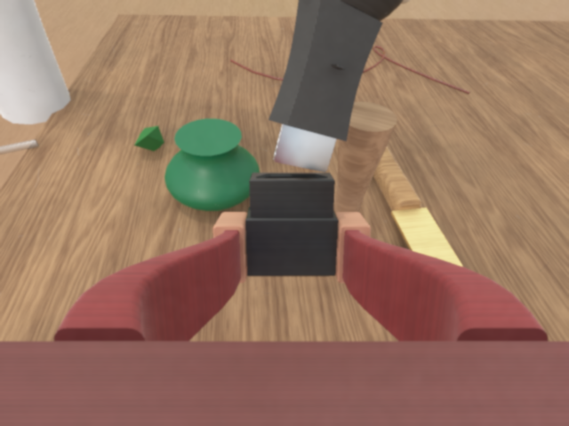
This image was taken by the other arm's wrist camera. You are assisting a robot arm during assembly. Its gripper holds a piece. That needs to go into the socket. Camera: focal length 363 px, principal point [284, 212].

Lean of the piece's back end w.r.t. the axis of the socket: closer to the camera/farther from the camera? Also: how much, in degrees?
farther, 5°
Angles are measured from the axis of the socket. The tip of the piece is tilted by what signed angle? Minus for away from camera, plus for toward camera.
+5°
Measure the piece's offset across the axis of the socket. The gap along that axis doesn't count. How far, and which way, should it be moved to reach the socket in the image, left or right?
2 mm left
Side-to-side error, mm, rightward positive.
2 mm
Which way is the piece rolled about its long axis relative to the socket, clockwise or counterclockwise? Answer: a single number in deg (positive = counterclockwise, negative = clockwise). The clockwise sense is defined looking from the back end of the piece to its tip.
27
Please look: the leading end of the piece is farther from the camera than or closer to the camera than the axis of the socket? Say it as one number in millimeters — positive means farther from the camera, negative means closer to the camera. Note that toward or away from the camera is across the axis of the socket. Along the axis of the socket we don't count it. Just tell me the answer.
0
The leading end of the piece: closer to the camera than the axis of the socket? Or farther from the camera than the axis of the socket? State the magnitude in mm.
0 mm
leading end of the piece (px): [297, 165]
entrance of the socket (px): [291, 175]
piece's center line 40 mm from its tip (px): [334, 35]
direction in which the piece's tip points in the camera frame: [-0.26, 0.93, 0.24]
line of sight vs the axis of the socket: 77°
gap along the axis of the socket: 3 mm
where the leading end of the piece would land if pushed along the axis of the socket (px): [297, 175]
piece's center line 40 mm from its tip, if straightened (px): [299, 28]
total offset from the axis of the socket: 2 mm
